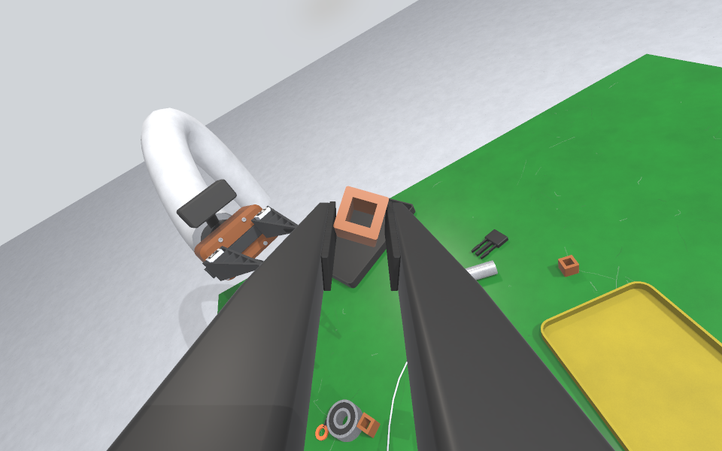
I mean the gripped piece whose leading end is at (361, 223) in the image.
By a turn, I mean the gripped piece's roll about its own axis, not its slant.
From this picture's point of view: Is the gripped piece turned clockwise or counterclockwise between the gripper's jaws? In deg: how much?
clockwise, 17 degrees
